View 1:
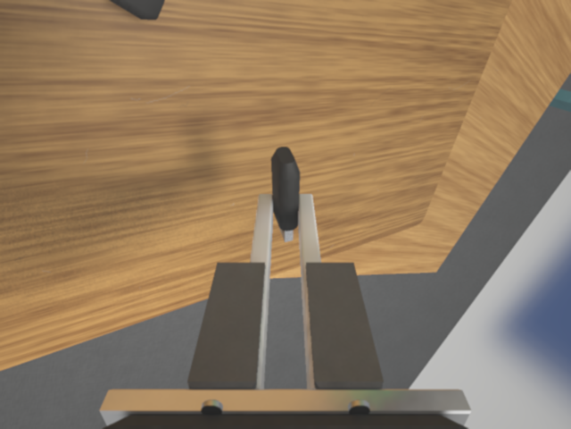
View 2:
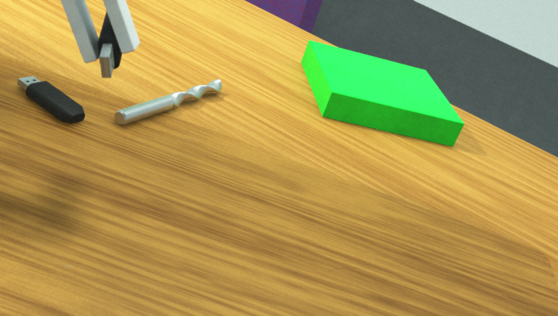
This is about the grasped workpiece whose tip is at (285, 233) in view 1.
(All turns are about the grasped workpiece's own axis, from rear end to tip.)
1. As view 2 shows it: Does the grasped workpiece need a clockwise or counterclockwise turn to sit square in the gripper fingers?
counterclockwise
